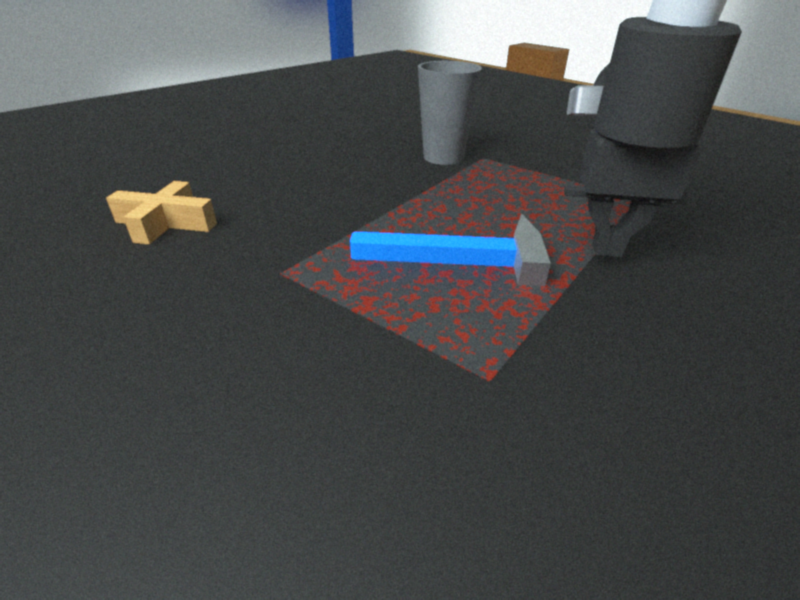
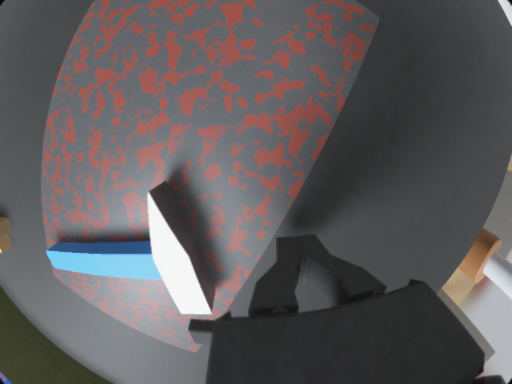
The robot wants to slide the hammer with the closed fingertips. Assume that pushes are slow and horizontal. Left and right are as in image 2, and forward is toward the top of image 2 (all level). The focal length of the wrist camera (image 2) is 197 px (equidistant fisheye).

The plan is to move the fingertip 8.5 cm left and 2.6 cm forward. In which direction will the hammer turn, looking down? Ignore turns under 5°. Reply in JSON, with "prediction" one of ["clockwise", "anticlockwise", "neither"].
{"prediction": "anticlockwise"}

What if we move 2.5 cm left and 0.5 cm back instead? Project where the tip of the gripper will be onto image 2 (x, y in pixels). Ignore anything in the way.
(251, 257)

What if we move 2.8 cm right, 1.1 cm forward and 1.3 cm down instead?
(335, 220)

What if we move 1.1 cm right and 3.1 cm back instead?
(306, 284)
